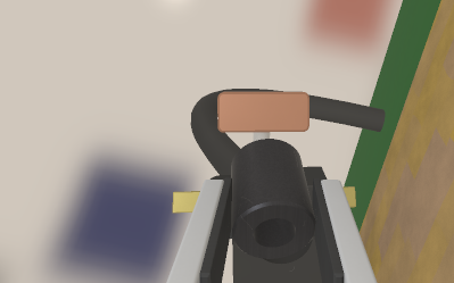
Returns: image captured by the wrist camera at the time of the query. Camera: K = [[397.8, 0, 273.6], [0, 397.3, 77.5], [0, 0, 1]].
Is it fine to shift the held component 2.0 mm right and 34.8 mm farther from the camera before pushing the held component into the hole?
No. Swing the held component's rear end 18.1 degrees closer to the camera, pivoting on its leading end. Then make that move, and slide it straight in.
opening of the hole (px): [282, 236]
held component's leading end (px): [266, 166]
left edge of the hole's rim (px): [251, 241]
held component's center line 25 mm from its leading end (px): [274, 230]
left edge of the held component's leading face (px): [231, 171]
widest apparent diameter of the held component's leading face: 71 px
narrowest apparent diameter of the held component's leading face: 53 px
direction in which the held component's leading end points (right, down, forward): [-0.10, -0.50, 0.86]
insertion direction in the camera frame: [-0.07, -0.21, 0.98]
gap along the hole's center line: 12.8 mm
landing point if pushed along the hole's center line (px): [264, 151]
